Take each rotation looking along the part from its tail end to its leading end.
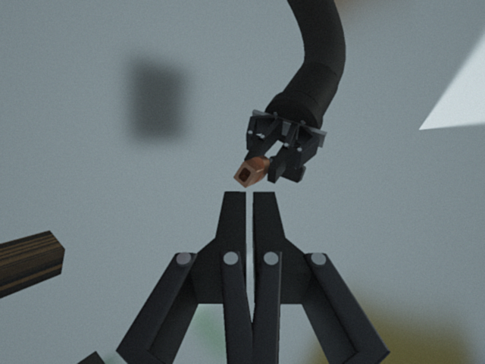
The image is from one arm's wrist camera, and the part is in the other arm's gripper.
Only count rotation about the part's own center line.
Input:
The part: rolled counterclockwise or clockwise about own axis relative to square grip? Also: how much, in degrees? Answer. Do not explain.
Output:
18 degrees counterclockwise

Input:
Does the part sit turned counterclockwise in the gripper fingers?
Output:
Yes
